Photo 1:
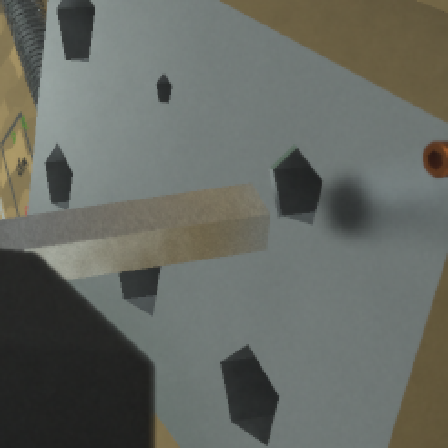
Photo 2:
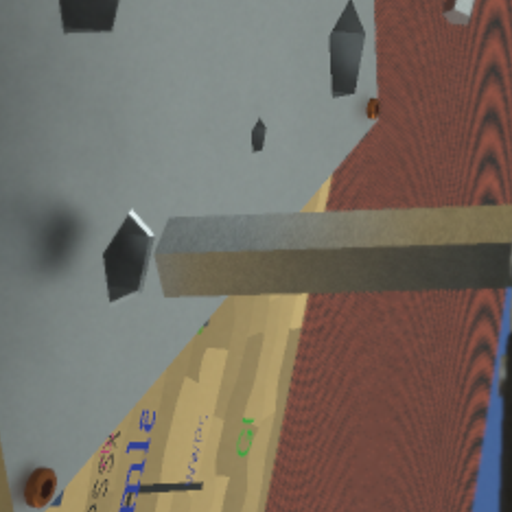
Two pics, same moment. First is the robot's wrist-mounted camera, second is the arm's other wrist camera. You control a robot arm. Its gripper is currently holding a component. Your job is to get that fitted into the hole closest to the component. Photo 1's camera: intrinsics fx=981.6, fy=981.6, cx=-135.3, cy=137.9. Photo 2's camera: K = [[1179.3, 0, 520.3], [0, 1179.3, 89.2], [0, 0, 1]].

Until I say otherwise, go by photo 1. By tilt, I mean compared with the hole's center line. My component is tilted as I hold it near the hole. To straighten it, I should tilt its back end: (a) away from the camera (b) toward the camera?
b

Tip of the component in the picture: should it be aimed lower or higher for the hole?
lower

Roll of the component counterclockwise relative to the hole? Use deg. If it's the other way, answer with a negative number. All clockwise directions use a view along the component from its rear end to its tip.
0.0

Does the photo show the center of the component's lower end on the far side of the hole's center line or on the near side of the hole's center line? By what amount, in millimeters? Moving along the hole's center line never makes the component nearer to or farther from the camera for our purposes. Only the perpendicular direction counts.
near side, 0.8 mm

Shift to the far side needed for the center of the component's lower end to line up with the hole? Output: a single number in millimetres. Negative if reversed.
0.8

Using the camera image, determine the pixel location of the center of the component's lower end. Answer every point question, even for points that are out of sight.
(254, 217)

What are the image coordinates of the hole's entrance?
(294, 188)

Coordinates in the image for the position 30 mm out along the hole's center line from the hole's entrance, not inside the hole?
(152, 203)

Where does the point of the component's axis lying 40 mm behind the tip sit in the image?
(47, 247)

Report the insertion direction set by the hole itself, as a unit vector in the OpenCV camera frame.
[0.97, -0.08, 0.21]

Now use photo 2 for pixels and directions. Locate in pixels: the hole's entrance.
(128, 259)

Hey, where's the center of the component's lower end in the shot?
(172, 258)

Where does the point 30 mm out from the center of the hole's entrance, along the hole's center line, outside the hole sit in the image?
(297, 283)

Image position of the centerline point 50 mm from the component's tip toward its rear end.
(476, 248)

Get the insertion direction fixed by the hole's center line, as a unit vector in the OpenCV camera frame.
[-0.97, -0.10, 0.20]

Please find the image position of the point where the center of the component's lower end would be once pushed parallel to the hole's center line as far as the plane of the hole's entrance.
(116, 250)

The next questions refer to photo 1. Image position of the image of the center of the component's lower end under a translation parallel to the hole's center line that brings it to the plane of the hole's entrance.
(301, 212)

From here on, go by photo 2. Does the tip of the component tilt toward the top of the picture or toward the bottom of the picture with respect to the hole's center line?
down

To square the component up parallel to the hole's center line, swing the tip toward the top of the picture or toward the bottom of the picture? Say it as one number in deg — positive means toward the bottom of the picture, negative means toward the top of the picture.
-9.1

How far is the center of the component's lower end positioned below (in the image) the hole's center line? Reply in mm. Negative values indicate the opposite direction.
-1.2

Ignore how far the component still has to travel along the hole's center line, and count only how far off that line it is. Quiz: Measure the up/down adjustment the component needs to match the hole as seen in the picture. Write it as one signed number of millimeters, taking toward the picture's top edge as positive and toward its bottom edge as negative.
-1.2 mm

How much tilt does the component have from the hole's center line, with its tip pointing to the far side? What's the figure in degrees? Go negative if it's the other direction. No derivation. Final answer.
-1.9

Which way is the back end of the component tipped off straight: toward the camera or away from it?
The back end is tipped away from the camera.
